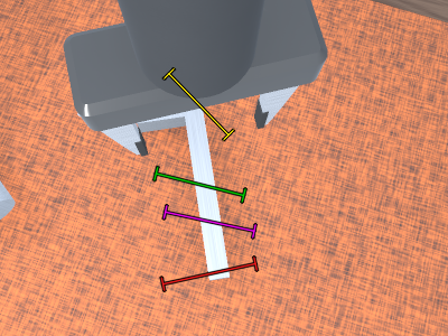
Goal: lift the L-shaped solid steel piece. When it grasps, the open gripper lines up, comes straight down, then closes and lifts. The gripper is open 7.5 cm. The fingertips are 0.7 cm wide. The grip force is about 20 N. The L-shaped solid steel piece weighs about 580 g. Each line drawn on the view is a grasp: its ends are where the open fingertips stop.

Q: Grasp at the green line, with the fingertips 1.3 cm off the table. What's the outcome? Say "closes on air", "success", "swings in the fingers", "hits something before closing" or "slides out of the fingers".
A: swings in the fingers
